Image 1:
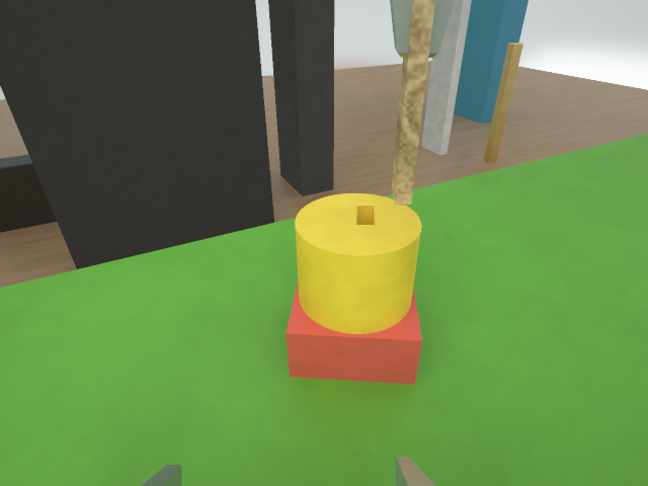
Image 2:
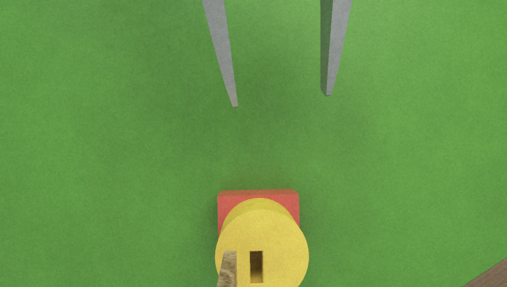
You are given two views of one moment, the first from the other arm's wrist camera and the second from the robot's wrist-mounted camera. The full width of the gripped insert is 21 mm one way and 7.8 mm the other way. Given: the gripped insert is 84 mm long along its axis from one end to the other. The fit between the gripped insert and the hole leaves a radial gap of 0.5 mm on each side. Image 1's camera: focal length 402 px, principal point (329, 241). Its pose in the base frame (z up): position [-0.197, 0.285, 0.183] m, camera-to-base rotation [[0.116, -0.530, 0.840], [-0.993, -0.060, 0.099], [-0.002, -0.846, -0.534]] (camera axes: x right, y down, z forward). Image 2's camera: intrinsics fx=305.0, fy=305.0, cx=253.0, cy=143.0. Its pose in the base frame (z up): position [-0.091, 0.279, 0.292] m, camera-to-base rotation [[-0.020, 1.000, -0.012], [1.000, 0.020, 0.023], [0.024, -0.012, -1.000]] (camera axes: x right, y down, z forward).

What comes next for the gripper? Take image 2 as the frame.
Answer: Move the gripped insert 17.0 mm right and 6.4 mm to the far side. Then push it straight in.
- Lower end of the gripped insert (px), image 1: (400, 195)
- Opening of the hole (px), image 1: (365, 213)
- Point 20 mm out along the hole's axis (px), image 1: (367, 178)
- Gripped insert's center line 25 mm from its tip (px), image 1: (405, 146)
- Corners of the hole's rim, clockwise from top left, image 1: (357, 204), (373, 204), (374, 224), (356, 223)
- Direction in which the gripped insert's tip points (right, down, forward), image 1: [0.00, 0.85, 0.53]
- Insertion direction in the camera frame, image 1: [0.00, 0.85, 0.53]
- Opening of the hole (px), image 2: (256, 267)
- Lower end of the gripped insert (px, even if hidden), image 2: (230, 266)
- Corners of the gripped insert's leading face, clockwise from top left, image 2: (225, 251), (235, 251), (235, 281), (226, 281)
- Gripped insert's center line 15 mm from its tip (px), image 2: (229, 276)
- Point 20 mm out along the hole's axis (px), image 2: (257, 280)
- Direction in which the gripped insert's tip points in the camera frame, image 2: [-0.02, 0.01, 1.00]
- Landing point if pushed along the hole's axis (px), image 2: (231, 258)
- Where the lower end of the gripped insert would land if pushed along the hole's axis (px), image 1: (398, 221)
